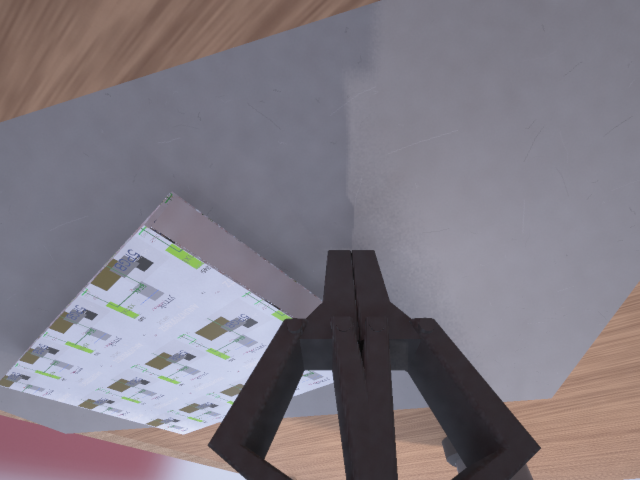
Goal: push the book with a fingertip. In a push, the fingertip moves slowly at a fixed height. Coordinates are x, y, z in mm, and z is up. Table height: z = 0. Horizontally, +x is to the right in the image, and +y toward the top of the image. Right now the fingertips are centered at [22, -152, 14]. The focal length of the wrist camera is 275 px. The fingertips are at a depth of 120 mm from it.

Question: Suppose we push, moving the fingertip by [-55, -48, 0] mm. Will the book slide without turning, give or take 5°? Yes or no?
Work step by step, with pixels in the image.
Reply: The push goes from [349, 268] to [244, 327].
In the image, it goes mostly left.
The center of mass is at [179, 359]. Projected to the push's height, it's at [178, 363].
The push's line passes through the center of mass.
Pushing left, through the center of mass, slides it with almost no turn.
Answer: Yes

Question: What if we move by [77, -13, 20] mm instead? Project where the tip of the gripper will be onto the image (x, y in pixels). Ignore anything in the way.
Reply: [539, 328]

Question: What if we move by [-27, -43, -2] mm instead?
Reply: [293, 320]

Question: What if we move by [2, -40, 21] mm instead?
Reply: [351, 359]
